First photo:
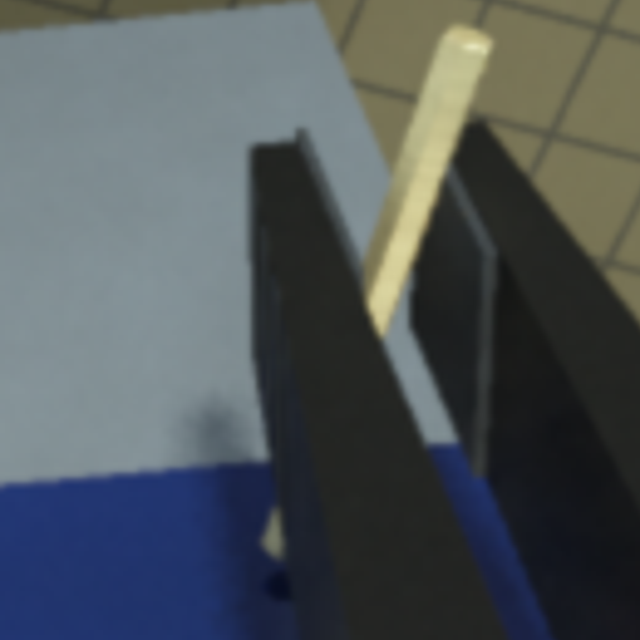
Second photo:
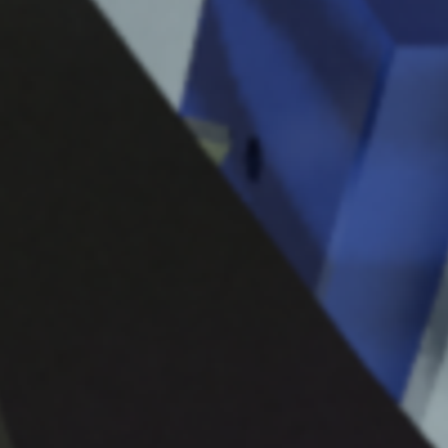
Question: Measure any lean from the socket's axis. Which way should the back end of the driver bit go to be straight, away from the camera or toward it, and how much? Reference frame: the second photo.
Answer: Away from the camera, 10 degrees.

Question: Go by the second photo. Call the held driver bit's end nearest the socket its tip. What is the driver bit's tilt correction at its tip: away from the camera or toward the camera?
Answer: The tip needs 10° toward the camera.

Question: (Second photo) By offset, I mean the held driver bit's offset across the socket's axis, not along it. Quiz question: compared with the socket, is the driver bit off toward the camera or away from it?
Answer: Away from it

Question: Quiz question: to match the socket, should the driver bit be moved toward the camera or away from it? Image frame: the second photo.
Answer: Toward it

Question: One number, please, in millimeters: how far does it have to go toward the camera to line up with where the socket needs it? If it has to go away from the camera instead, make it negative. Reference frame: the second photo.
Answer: +1 mm

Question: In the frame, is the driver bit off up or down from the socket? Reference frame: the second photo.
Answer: up

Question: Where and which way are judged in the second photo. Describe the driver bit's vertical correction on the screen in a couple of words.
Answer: Move it down

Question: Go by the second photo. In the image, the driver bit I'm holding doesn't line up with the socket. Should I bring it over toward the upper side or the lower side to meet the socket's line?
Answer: lower

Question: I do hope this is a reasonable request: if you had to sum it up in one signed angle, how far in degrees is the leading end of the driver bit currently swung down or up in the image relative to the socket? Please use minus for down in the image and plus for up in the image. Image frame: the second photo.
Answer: -14°
